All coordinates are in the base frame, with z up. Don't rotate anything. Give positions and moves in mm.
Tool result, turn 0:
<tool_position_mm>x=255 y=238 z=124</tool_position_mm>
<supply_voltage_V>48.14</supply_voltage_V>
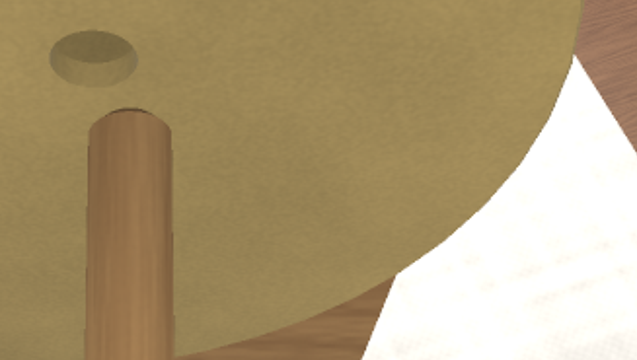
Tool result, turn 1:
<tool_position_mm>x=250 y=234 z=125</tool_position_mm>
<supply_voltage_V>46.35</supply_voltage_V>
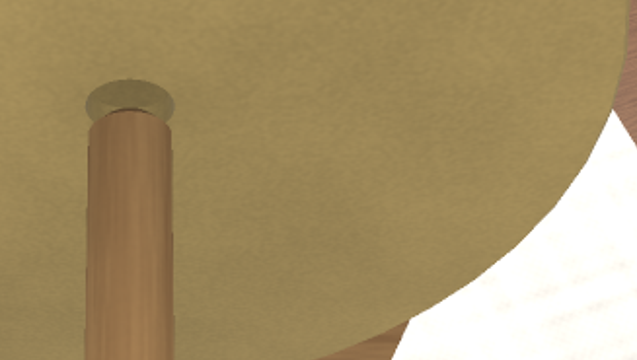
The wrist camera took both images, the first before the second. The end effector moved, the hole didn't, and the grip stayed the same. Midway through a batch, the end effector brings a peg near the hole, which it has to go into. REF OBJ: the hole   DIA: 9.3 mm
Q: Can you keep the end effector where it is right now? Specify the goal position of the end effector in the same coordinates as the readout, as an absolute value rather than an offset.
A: x=250 y=234 z=125

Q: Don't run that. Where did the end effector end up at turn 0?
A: x=255 y=238 z=124

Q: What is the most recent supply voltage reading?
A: 46.35 V
